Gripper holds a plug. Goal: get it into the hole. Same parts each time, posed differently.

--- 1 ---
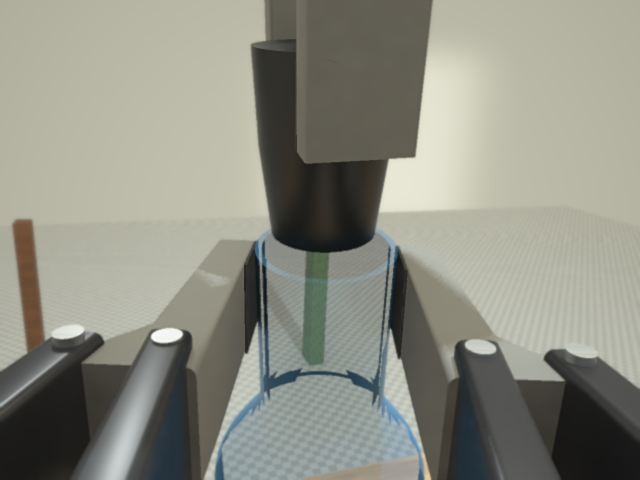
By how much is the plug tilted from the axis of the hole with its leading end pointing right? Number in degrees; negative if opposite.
0
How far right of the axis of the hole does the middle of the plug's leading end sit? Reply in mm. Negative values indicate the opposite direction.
-1
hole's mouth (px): (326, 246)

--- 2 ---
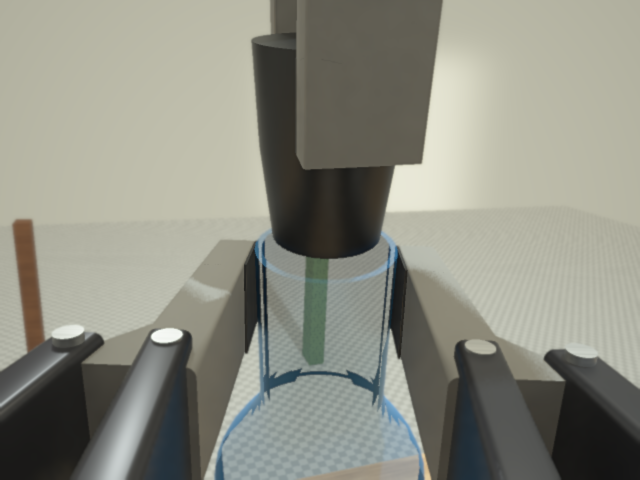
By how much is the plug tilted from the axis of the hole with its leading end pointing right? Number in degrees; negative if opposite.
0
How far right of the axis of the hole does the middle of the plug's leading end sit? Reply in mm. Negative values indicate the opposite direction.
0
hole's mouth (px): (326, 246)

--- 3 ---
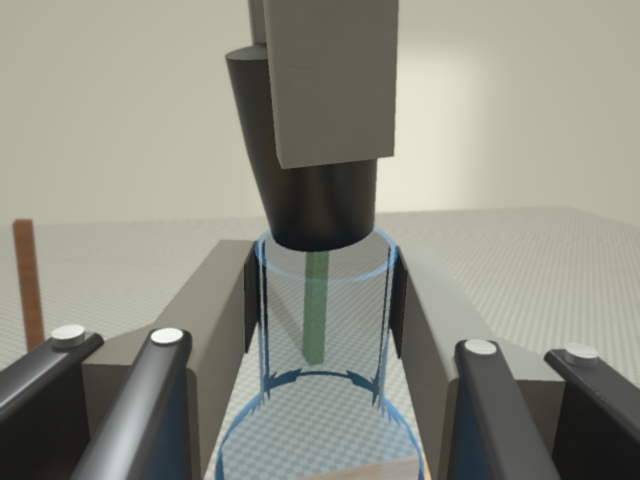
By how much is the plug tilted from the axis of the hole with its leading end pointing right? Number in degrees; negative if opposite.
8
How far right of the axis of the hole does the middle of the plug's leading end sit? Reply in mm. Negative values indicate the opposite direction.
-1
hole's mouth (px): (326, 246)

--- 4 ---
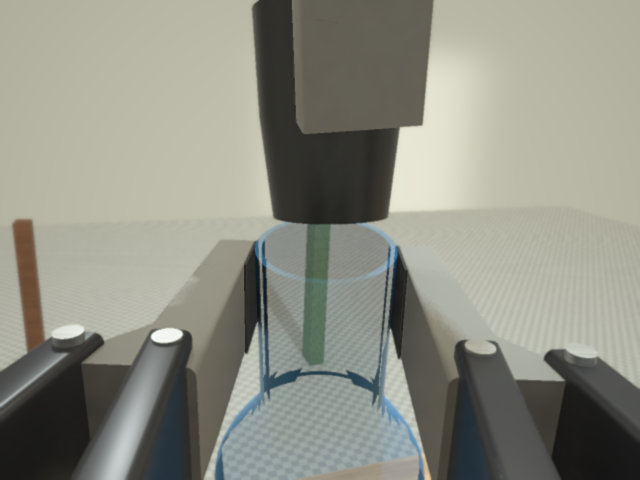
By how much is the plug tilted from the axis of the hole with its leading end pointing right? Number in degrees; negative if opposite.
2
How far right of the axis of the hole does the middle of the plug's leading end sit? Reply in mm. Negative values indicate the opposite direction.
1
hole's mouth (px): (326, 246)

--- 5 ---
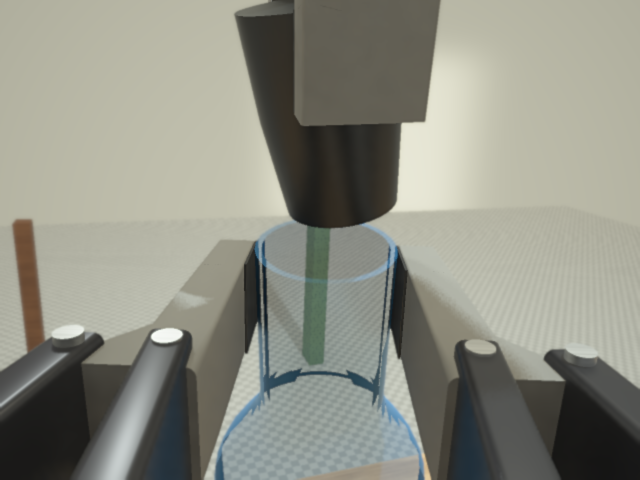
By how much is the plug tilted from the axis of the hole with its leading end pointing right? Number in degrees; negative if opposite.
9
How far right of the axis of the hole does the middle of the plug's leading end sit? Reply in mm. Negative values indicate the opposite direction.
4
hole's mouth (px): (326, 246)

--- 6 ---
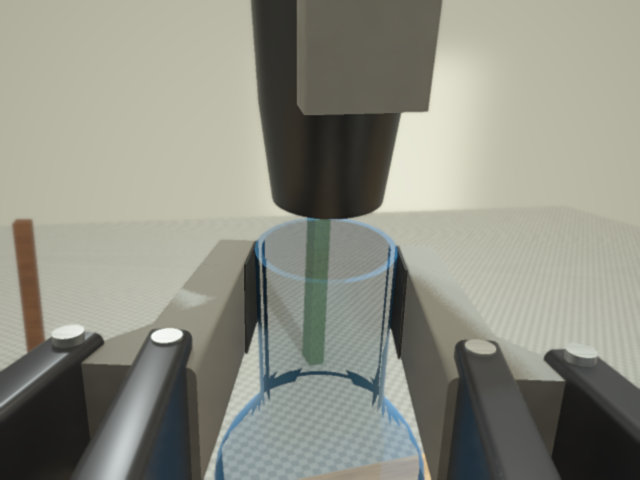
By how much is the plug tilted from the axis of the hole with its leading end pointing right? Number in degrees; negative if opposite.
0
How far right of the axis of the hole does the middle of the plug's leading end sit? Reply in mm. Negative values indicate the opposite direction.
0
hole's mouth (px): (326, 246)

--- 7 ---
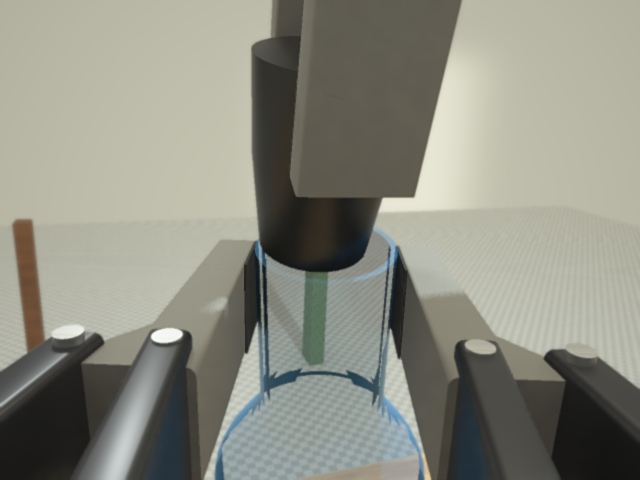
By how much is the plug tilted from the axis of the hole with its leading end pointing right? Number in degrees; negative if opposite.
-5
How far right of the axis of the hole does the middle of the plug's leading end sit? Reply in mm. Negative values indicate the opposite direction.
-3
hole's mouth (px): (326, 246)

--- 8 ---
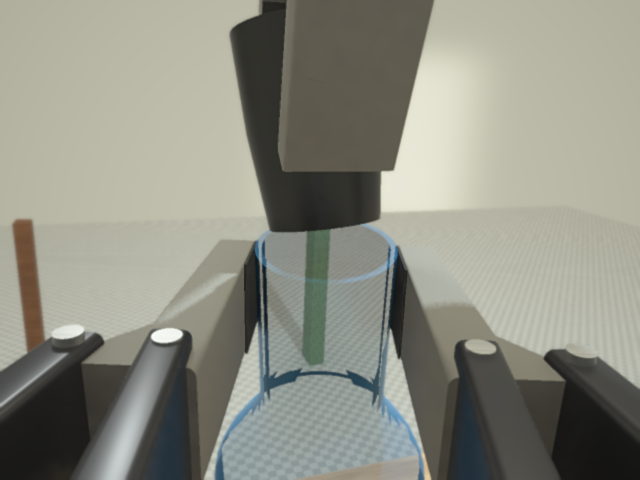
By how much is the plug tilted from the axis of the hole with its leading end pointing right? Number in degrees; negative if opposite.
8
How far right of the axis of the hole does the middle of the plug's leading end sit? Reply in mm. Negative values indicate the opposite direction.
0
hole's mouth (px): (326, 246)
